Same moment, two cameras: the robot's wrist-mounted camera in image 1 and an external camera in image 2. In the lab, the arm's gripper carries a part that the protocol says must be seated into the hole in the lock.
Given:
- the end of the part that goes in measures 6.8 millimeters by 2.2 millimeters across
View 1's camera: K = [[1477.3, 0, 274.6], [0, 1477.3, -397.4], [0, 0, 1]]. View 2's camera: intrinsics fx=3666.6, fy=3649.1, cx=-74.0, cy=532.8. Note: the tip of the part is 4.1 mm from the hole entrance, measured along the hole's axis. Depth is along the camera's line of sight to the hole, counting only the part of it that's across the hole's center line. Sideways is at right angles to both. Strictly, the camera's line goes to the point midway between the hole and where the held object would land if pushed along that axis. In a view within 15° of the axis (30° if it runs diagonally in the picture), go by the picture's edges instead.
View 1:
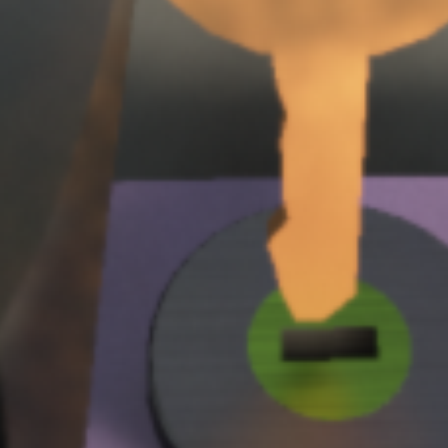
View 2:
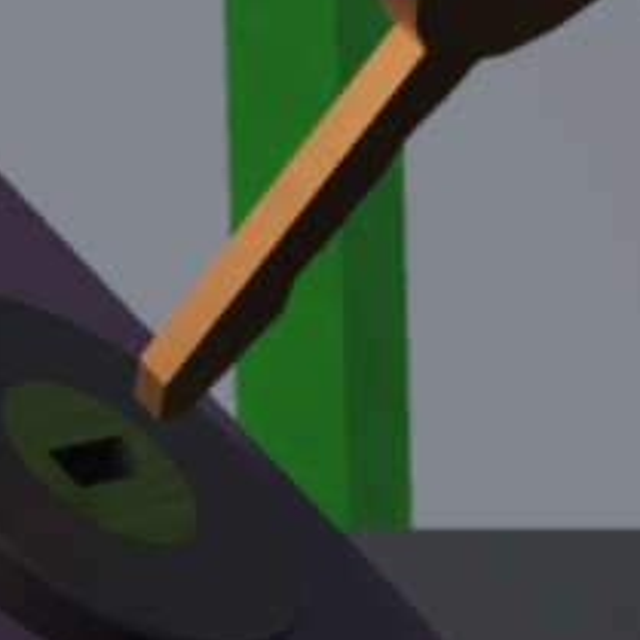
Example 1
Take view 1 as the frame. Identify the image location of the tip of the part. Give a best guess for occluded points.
(309, 308)

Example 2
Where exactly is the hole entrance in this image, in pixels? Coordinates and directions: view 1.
(329, 343)

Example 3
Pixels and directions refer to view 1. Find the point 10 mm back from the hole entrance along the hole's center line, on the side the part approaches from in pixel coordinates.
(333, 253)

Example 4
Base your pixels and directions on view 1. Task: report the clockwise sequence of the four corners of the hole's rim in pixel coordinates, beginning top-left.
(280, 328), (376, 326), (379, 360), (281, 361)

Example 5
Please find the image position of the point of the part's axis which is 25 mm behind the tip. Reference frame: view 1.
(317, 59)

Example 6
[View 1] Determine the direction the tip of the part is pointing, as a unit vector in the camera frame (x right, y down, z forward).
[-0.01, 0.90, 0.44]

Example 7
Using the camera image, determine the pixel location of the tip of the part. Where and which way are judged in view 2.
(156, 406)

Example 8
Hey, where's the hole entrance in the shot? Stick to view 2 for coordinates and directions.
(99, 462)

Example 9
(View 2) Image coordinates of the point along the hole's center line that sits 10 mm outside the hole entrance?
(200, 332)

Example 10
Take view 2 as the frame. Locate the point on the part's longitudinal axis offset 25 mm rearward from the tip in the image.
(422, 64)

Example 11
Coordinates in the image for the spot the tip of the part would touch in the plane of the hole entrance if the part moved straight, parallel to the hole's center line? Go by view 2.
(115, 458)

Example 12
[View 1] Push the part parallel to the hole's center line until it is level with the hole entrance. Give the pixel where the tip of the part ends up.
(308, 344)

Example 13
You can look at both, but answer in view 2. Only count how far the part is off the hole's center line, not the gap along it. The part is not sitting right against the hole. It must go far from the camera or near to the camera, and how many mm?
Near to the camera, by 1.5 mm.

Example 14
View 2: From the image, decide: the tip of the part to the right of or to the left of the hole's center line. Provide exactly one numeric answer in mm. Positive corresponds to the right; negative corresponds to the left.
0.6

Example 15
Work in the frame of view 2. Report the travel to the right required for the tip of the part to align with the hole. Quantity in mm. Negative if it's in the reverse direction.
-0.6

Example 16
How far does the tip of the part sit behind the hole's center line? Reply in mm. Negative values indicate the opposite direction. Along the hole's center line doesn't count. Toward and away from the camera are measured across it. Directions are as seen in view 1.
-0.1

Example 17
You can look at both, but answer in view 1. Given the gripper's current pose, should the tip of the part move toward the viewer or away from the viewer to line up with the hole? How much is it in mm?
away, 0.1 mm

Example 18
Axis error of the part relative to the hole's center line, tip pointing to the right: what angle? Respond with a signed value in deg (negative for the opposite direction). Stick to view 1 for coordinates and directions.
0.0
